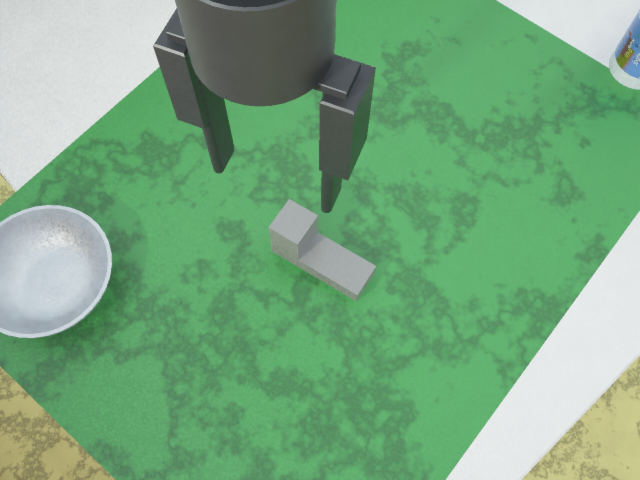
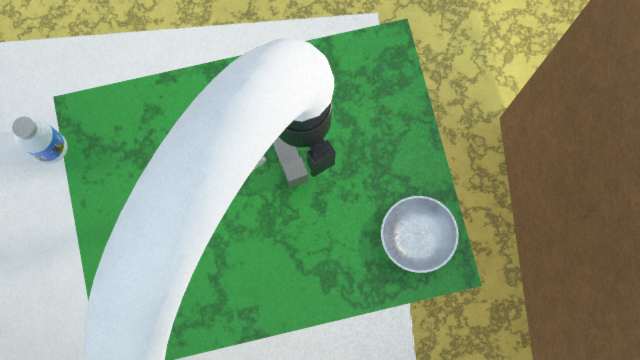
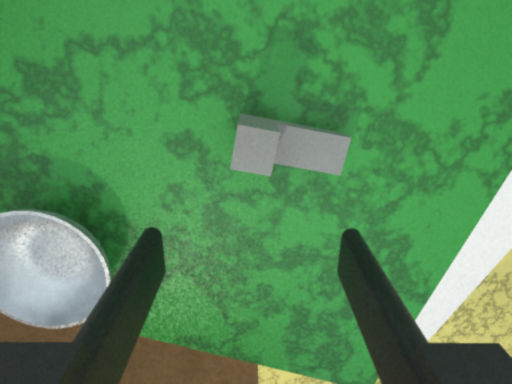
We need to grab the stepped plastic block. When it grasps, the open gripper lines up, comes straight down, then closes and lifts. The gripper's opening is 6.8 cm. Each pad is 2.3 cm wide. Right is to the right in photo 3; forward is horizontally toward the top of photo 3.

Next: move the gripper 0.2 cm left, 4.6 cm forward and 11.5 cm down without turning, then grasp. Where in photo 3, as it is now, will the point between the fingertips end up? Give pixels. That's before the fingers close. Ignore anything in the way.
(249, 99)

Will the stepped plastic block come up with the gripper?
No
